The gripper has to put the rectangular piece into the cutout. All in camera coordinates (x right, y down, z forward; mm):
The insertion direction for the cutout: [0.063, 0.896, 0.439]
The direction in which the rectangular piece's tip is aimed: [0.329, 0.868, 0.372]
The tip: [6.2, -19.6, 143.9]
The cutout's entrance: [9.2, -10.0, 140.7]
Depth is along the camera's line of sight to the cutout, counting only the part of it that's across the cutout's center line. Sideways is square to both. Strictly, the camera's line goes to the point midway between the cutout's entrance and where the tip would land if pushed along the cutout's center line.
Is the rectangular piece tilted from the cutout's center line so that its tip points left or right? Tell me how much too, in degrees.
right, 16°
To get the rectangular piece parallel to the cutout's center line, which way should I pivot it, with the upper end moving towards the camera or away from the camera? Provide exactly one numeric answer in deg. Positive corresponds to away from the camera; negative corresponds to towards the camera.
-2
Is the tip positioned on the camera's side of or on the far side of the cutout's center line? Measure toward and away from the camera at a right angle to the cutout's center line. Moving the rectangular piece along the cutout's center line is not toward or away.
far side
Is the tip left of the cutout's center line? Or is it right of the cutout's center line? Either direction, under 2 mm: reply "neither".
left
